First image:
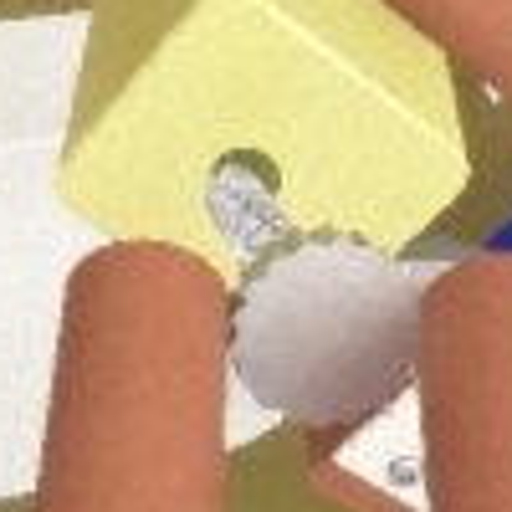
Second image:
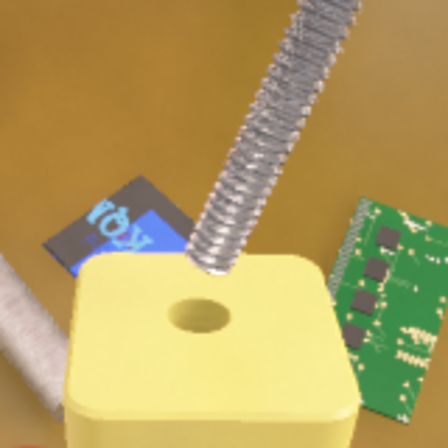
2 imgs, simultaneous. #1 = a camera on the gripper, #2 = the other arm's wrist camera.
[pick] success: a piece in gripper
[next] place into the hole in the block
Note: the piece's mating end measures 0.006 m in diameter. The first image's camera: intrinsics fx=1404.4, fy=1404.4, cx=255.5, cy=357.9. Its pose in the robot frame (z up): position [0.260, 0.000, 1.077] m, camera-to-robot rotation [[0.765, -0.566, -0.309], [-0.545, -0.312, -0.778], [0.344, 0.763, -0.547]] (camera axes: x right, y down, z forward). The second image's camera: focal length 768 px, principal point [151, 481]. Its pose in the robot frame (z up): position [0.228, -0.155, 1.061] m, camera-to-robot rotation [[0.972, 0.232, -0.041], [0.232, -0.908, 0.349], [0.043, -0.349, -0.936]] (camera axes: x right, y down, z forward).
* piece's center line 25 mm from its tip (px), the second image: [318, 30]
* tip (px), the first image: [232, 195]
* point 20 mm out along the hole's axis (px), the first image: [242, 297]
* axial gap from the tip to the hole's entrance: 5.6 mm
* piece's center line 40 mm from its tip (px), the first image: [328, 334]
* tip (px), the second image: [206, 263]
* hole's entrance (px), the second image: [199, 315]
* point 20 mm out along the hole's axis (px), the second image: [210, 139]
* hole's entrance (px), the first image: [244, 179]
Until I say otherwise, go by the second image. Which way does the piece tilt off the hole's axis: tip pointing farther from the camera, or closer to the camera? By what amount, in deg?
closer, 4°
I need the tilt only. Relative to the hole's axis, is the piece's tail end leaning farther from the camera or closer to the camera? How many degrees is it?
farther, 4°
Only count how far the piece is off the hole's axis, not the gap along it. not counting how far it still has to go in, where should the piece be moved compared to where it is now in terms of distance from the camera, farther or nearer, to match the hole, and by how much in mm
nearer, 2.0 mm
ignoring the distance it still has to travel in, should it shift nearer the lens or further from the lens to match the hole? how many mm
nearer the lens, 2.0 mm
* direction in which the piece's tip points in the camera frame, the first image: [-0.19, -0.36, 0.92]
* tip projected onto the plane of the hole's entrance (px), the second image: [203, 306]
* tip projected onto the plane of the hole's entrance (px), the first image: [233, 165]
